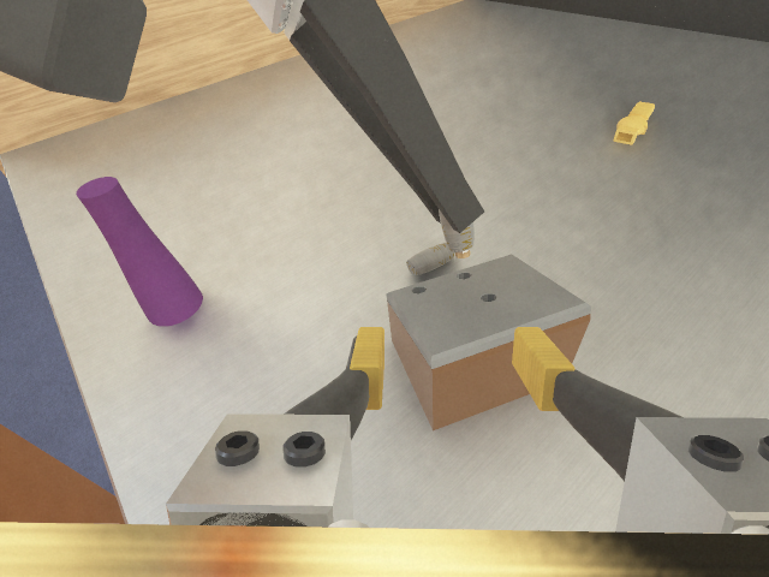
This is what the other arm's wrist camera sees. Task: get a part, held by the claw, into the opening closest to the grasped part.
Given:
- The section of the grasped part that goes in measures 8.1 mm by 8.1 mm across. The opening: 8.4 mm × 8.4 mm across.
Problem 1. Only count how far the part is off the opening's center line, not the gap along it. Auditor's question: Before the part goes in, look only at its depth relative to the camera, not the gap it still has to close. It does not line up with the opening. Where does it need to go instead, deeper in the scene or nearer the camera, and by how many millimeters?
Deeper in the scene, 6 mm

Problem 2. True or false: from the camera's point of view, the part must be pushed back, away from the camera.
True

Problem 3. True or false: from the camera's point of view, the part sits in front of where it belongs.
True
